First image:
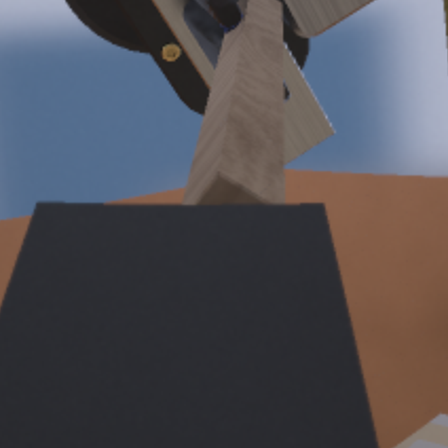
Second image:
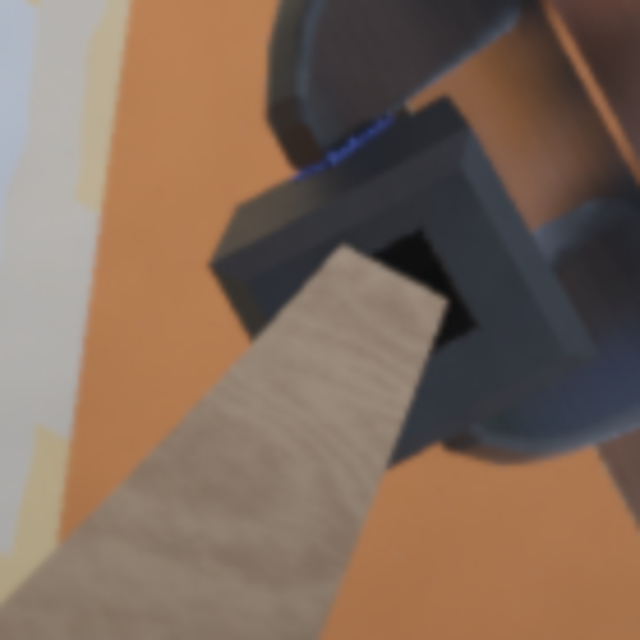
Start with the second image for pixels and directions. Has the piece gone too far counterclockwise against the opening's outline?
Yes
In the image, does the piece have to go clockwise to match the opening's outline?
Yes.
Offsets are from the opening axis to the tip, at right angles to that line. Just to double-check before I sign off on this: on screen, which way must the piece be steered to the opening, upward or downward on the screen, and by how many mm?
Downward, 2 mm
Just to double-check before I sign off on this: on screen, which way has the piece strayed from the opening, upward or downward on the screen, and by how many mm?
Upward, 2 mm
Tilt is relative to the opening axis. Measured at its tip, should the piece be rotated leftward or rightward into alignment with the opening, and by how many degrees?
Leftward, 7°
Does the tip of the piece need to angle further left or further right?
Further left
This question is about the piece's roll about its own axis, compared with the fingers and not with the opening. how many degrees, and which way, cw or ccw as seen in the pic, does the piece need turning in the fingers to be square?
28° ccw
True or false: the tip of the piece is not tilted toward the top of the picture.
True
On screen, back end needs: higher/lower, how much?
Lower, 2°
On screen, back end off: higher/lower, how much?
Higher, 2°
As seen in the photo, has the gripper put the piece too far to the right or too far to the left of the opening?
It has put it too far to the left.
